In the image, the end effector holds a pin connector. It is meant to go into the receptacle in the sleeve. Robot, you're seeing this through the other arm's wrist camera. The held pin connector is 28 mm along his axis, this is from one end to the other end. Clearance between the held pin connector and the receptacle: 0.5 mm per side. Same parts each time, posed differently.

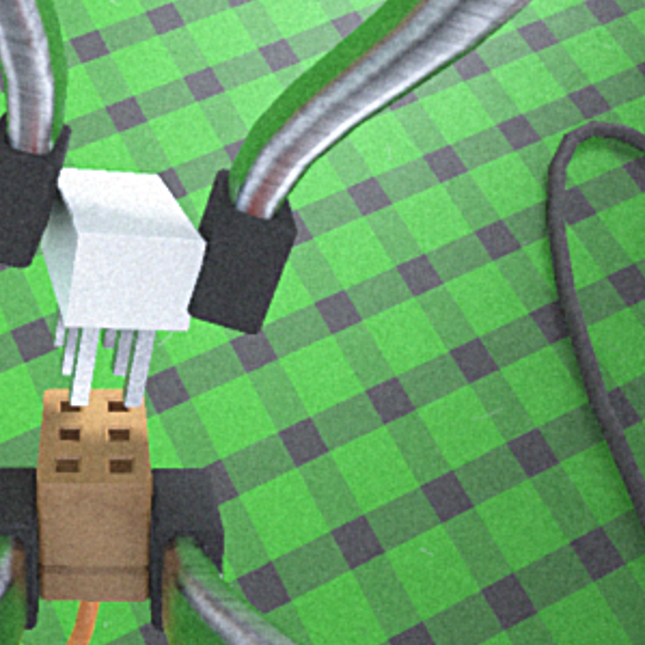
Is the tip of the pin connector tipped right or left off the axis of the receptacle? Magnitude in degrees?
8° left

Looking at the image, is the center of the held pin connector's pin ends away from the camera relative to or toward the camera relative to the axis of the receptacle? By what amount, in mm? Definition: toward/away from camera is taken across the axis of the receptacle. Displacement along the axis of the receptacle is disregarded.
1.9 mm toward

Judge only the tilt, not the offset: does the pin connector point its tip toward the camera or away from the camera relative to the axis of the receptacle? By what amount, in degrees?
0°

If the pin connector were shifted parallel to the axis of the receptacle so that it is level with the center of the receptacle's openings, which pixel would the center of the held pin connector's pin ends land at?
(94, 439)

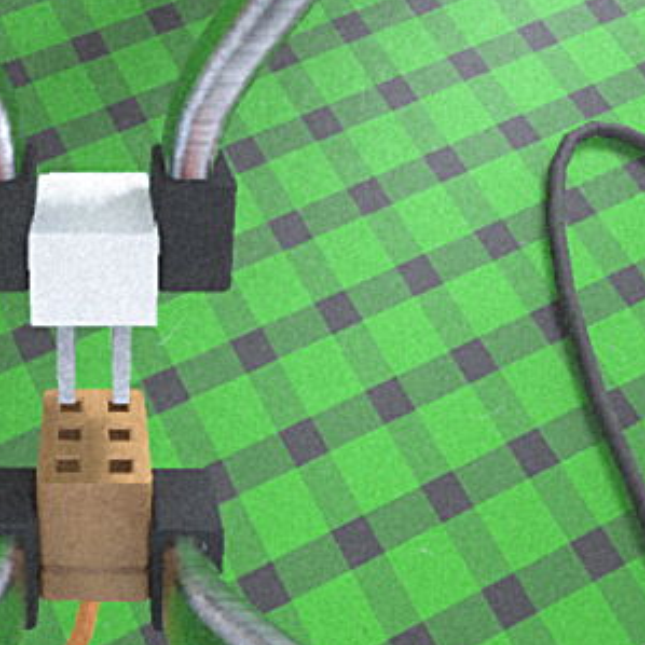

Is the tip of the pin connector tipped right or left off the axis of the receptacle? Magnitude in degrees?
0°

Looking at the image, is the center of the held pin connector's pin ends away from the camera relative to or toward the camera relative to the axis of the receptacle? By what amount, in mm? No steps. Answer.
0.0 mm

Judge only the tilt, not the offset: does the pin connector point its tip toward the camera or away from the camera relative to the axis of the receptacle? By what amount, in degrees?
0°

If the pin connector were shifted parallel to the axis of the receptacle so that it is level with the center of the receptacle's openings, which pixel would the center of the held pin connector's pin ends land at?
(93, 432)
